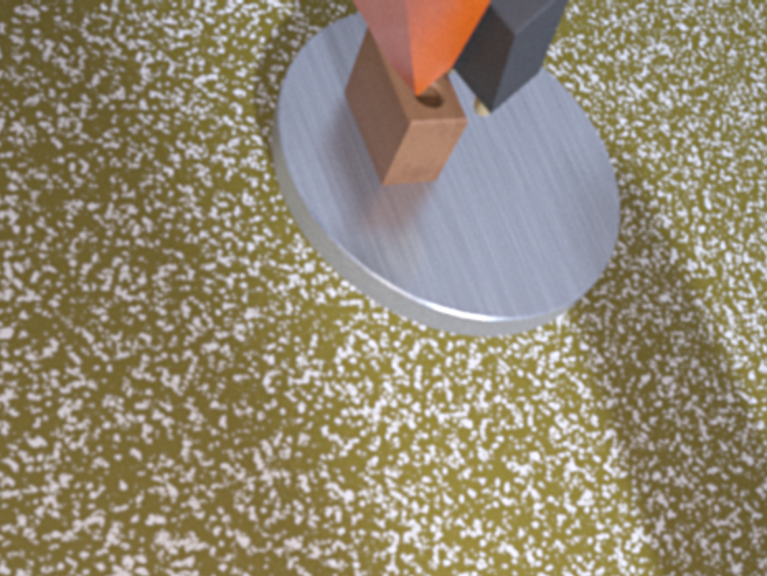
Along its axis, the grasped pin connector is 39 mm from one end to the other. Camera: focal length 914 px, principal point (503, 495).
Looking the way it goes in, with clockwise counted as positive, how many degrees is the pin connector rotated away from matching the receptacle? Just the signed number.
-24
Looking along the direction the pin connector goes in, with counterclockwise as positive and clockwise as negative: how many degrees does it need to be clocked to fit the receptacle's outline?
-24°
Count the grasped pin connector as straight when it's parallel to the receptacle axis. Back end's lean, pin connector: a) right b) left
b
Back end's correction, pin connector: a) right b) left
a
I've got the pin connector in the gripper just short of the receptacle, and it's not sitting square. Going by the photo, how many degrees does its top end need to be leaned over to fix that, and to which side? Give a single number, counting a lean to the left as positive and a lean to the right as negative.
-7°
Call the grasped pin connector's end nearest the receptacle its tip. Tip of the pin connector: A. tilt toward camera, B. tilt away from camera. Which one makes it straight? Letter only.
A
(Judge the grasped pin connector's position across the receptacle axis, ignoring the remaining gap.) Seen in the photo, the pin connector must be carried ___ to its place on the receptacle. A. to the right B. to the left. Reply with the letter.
B
